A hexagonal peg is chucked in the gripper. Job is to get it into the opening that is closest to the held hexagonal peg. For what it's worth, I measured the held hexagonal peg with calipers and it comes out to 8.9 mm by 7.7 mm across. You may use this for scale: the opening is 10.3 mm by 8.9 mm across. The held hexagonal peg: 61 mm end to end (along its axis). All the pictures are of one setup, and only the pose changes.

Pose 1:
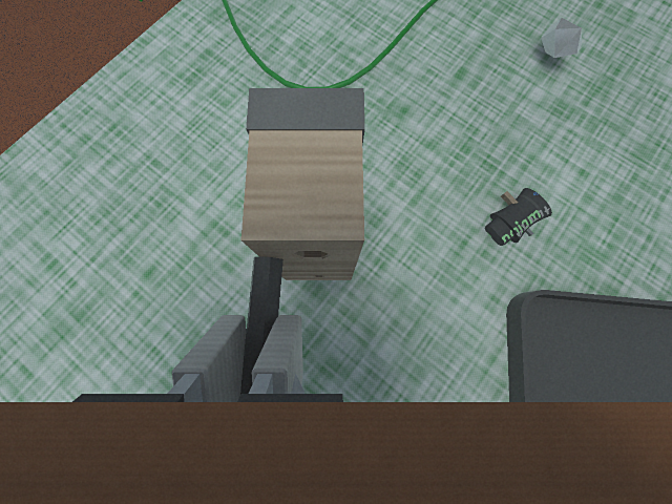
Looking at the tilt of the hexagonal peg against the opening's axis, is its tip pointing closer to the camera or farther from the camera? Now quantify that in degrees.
6° closer
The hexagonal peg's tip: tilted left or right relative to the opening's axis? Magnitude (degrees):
3° right
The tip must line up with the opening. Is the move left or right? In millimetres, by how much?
12 mm right

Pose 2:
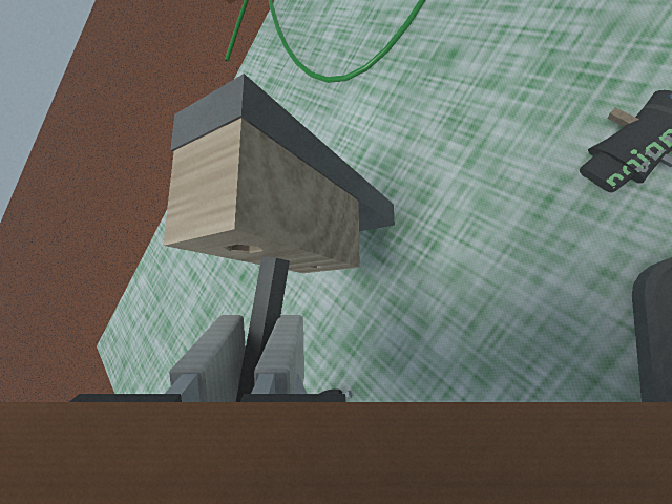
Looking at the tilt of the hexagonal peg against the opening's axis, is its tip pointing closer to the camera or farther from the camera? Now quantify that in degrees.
6° closer
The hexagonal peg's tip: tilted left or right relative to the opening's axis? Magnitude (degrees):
7° right
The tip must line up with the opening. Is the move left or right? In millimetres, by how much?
9 mm left

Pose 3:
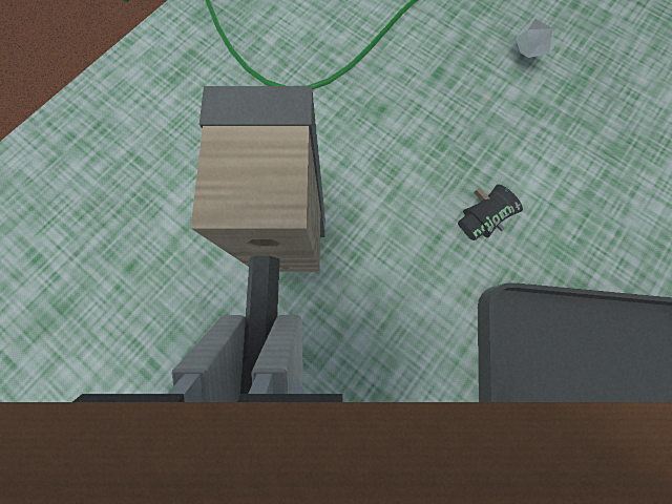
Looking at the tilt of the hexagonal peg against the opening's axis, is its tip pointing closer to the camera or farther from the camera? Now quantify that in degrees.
0°
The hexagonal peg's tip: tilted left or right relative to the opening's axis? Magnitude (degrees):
0°
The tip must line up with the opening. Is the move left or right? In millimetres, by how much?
0 mm

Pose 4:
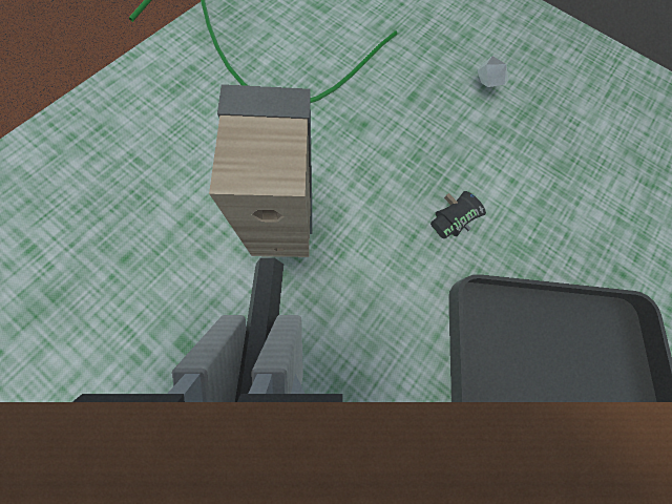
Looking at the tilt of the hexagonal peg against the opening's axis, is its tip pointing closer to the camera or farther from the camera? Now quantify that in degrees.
13° farther
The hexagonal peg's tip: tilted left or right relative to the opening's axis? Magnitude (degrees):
3° right
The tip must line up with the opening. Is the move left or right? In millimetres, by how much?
2 mm left

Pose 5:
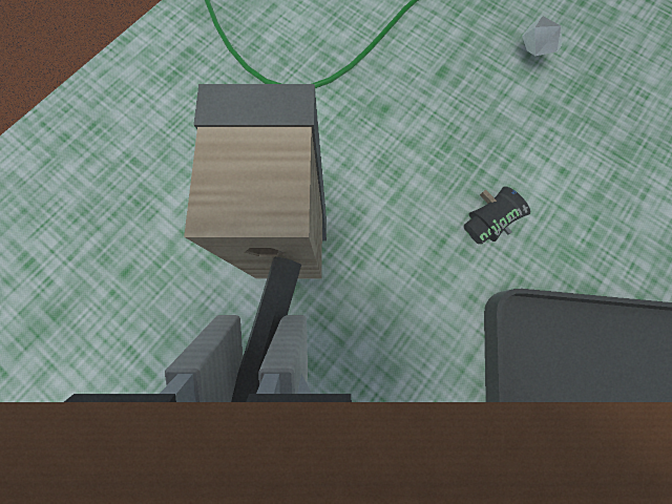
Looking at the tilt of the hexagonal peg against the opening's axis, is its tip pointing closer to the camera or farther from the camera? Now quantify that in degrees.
3° closer
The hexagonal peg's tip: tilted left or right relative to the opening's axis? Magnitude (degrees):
14° right
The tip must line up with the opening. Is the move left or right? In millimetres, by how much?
6 mm left

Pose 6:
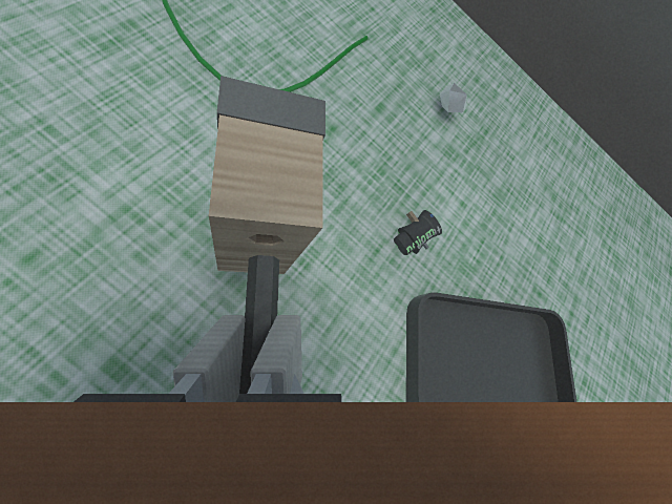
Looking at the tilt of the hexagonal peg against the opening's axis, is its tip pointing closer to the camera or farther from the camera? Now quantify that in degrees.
0°
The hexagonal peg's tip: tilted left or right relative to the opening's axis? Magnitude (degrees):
0°
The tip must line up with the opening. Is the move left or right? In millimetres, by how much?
0 mm

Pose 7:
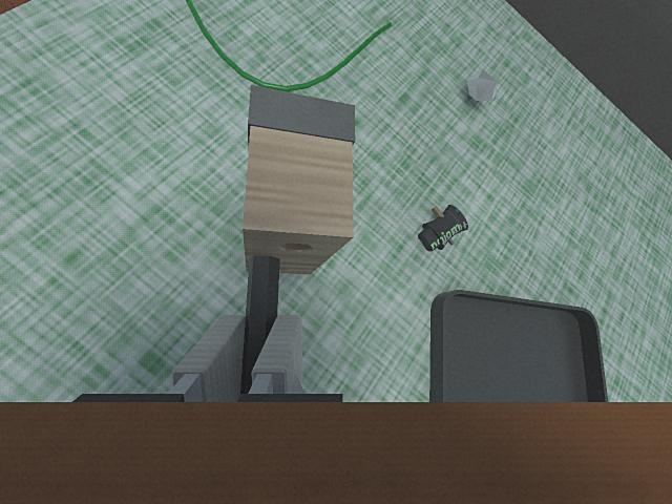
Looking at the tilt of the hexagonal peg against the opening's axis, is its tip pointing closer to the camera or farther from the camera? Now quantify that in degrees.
0°
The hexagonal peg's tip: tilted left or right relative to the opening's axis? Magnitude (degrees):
0°
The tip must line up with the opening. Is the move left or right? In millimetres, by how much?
9 mm right
